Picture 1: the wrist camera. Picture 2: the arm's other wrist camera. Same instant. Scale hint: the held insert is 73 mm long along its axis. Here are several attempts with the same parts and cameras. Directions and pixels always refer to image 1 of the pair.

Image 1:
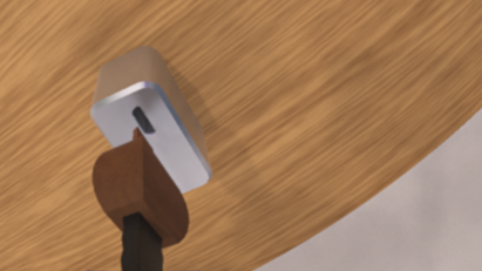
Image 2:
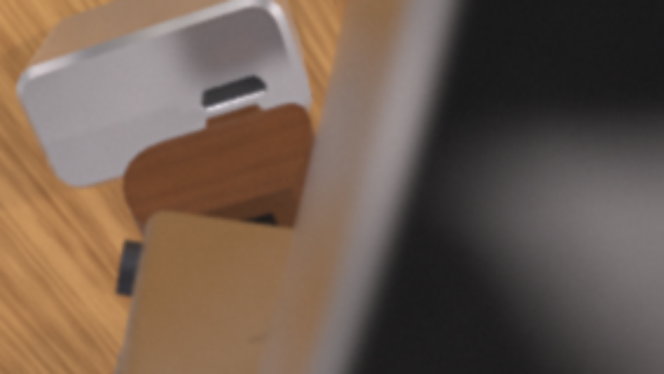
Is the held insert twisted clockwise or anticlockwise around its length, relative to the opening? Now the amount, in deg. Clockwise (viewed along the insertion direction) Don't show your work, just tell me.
0 degrees
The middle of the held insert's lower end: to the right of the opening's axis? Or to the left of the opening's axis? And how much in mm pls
left, 0.2 mm
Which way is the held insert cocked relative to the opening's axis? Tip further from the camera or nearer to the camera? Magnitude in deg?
0 degrees

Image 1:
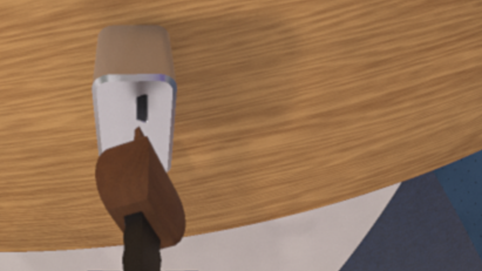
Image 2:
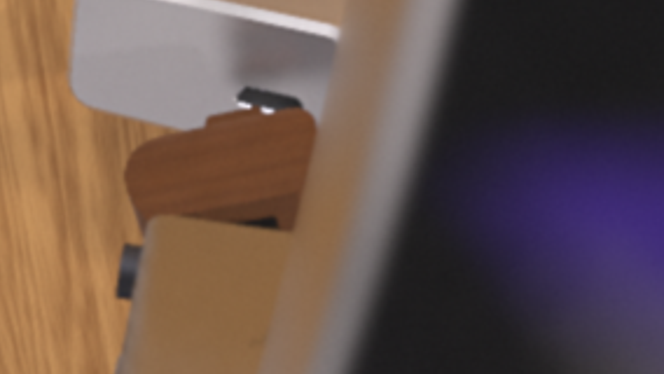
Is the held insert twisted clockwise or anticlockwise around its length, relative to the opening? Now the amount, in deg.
anticlockwise, 23 degrees
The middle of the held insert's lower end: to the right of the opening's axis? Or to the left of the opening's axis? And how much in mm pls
left, 0.2 mm
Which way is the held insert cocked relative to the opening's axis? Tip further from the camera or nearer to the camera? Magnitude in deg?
further, 11 degrees

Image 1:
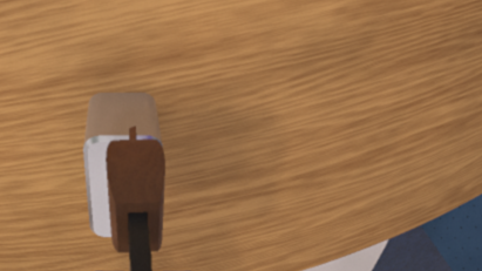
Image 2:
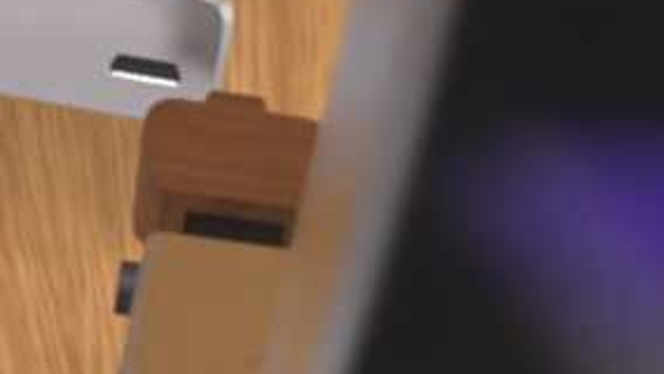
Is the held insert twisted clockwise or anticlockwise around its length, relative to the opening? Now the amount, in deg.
anticlockwise, 1 degree
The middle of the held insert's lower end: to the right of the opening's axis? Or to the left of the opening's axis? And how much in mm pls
right, 1.4 mm
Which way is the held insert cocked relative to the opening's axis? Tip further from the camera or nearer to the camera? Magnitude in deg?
0 degrees

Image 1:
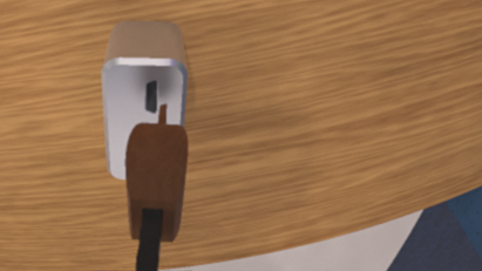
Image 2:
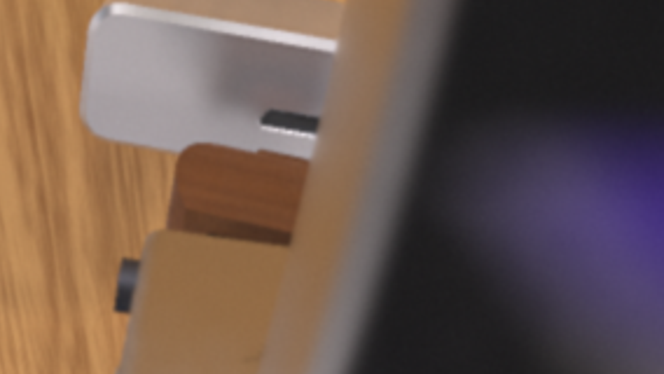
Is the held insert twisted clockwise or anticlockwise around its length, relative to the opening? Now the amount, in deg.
0 degrees
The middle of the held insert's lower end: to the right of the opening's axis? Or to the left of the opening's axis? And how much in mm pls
right, 3.9 mm
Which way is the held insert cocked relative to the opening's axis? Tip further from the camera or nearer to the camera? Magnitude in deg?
nearer, 7 degrees

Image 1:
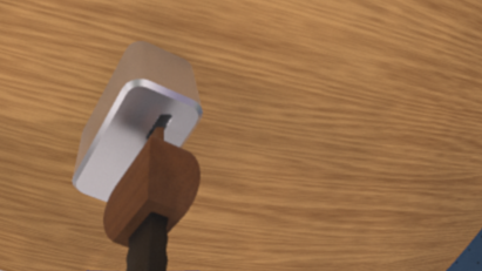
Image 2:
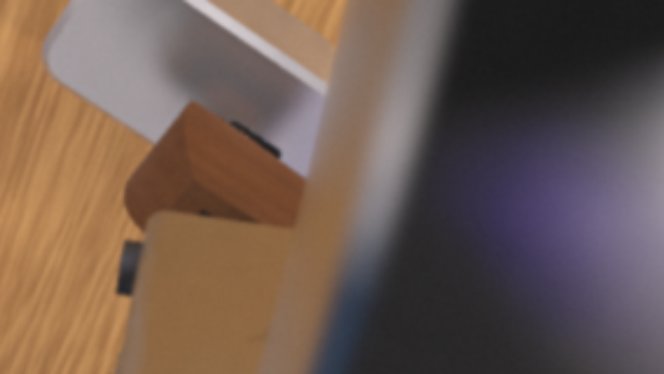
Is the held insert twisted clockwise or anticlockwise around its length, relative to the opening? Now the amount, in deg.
clockwise, 1 degree
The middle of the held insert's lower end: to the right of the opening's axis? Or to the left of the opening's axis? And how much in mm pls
left, 2.0 mm
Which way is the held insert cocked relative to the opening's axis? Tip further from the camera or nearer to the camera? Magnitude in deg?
0 degrees
